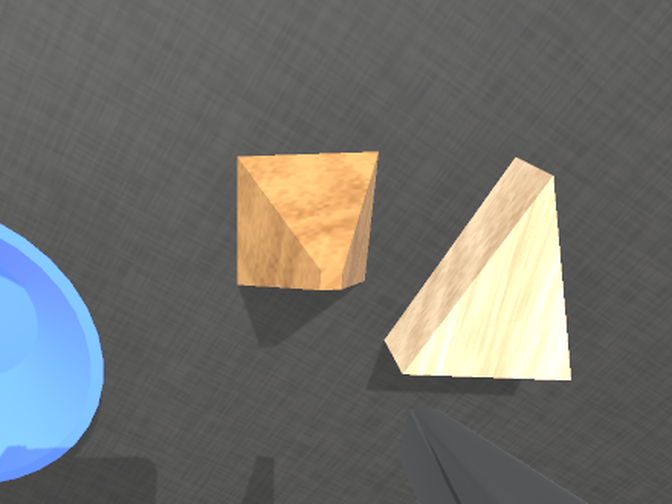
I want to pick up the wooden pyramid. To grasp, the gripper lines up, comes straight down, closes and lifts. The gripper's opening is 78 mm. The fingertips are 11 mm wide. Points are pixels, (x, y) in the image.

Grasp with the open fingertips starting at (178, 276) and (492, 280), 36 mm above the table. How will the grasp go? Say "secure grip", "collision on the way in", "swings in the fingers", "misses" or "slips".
secure grip
